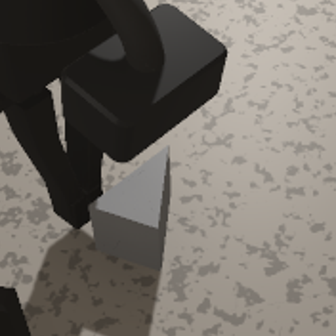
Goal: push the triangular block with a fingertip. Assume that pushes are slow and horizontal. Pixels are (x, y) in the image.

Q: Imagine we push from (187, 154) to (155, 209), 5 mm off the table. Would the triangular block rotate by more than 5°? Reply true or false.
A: false
